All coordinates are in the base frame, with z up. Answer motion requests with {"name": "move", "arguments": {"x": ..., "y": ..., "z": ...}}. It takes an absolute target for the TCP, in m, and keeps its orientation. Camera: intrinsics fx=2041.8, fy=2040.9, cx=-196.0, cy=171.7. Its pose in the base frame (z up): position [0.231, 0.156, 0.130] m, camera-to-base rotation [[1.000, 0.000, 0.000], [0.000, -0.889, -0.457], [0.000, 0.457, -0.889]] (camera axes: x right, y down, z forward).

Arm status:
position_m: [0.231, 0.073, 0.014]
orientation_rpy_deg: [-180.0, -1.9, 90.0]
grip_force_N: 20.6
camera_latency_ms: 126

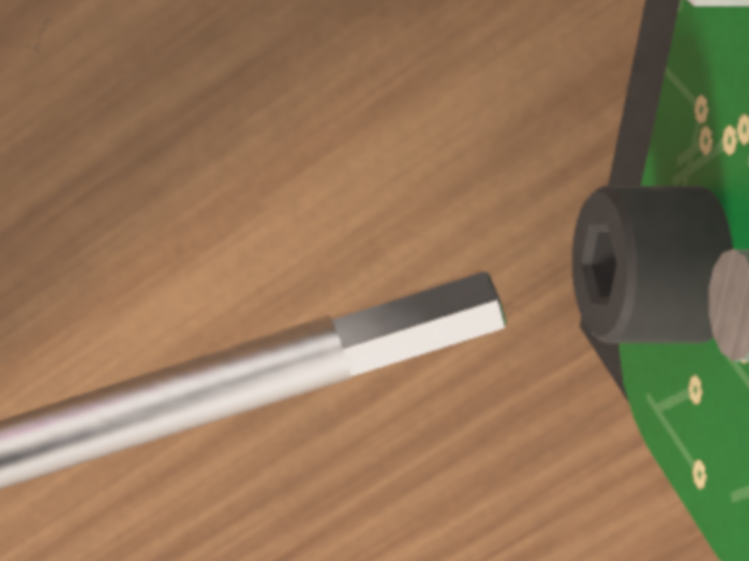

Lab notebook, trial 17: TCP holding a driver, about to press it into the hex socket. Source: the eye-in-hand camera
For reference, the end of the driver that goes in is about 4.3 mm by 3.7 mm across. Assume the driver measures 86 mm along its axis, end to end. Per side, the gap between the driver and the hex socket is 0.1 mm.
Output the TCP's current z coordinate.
0.014 m
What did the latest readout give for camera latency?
126 ms
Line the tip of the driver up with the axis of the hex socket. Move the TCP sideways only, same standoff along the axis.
{"name": "move", "arguments": {"x": 0.231, "y": 0.076, "z": 0.015}}
